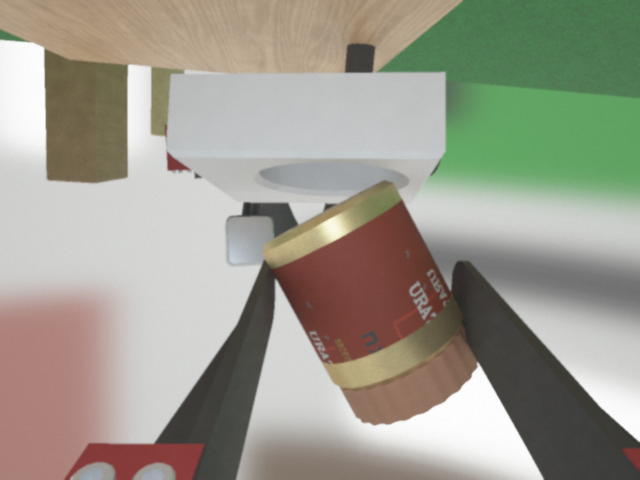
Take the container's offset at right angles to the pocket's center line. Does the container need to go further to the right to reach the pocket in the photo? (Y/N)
Y
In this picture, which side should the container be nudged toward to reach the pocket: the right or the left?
It should be nudged toward the right.
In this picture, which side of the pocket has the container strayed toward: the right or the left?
It has strayed toward the left.
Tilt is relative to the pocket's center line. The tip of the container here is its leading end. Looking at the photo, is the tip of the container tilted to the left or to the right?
To the left.
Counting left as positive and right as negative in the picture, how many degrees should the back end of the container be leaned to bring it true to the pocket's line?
30°
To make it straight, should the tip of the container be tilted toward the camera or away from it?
The tip should be tilted 10° away from the camera.
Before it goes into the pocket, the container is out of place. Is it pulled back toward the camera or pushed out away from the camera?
Pulled back
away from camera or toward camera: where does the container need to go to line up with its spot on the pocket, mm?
away from camera, 8 mm
